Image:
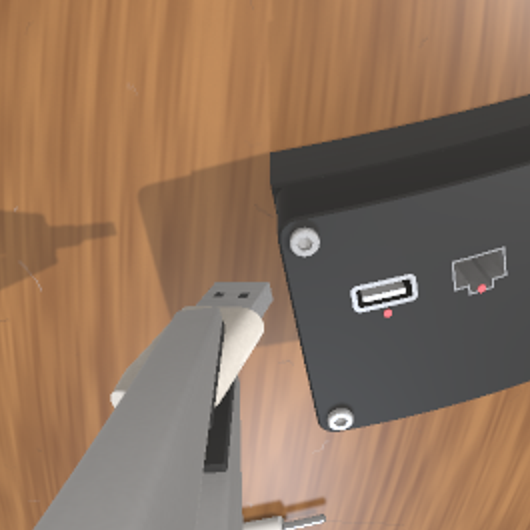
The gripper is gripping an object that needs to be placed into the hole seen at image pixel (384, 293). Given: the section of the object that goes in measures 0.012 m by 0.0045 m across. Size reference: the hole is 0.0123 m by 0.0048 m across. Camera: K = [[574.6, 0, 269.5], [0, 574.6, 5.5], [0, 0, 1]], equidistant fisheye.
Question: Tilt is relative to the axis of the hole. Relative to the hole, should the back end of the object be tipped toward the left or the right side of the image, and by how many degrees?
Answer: Toward the right side, 18.8 degrees

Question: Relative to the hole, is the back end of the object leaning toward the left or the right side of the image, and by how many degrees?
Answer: Toward the left side, 18.8 degrees

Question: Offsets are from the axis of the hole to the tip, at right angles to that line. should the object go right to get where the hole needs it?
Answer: yes

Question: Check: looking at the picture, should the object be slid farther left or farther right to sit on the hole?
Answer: Farther right

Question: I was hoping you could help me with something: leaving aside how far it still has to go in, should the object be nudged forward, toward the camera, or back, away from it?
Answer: back

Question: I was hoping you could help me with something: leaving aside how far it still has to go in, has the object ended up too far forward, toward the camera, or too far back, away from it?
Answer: forward

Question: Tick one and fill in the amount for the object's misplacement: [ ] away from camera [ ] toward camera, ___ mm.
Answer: Toward camera, 9.7 mm
